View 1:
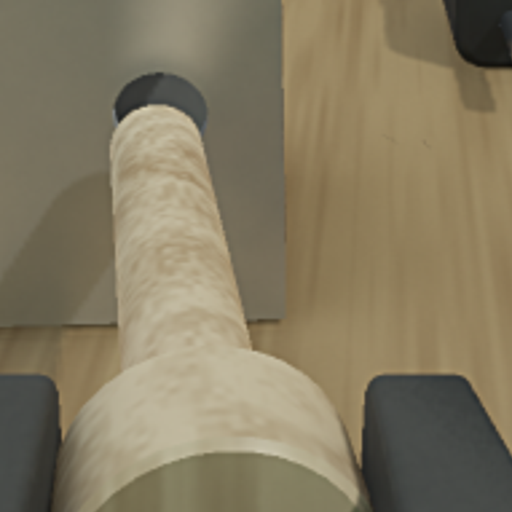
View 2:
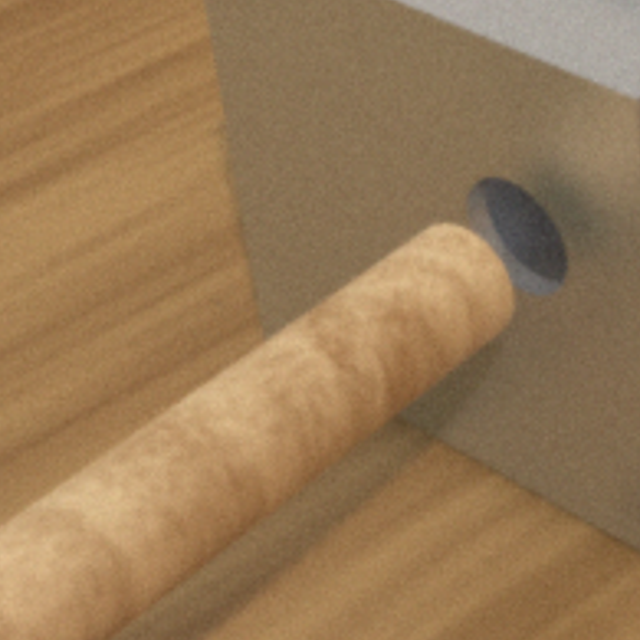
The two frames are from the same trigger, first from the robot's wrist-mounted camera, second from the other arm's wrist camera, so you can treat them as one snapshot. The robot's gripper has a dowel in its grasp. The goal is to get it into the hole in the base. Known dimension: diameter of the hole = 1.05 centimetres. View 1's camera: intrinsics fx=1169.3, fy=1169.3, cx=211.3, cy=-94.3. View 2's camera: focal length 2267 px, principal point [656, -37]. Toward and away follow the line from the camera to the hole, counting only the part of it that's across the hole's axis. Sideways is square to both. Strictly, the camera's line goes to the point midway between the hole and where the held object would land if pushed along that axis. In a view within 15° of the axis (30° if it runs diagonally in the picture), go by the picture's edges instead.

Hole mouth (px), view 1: [160, 115]
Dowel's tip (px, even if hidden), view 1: [155, 147]
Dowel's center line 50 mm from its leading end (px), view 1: [200, 455]
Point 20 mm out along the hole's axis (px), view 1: [151, 218]
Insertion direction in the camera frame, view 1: [0.00, -0.31, 0.95]
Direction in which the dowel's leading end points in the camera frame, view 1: [-0.10, -0.20, 0.98]
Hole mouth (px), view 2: [516, 236]
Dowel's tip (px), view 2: [465, 278]
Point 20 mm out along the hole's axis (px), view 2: [330, 375]
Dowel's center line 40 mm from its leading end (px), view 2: [78, 565]
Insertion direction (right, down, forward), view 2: [0.63, -0.42, 0.65]
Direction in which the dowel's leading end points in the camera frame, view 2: [0.54, -0.34, 0.77]
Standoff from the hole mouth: 5.5 mm
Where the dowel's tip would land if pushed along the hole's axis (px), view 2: [514, 242]
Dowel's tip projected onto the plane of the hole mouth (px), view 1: [158, 121]

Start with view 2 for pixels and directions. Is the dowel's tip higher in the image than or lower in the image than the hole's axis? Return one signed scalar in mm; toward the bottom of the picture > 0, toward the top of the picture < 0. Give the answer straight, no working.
0.3

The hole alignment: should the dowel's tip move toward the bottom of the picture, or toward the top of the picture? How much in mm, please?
Up, 0.3 mm

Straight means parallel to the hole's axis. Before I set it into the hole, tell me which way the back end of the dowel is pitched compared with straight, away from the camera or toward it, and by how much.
Toward the camera by 9°

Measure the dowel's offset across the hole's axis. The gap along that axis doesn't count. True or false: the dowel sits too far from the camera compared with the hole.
True

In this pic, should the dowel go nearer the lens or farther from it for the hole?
Nearer

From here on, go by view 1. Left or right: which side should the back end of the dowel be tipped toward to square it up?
Left

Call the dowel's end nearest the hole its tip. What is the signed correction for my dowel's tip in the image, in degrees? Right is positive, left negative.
5°

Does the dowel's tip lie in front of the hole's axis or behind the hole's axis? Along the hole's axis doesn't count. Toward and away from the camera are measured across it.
Behind

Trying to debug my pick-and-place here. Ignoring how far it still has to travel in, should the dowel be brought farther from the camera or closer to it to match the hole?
Closer
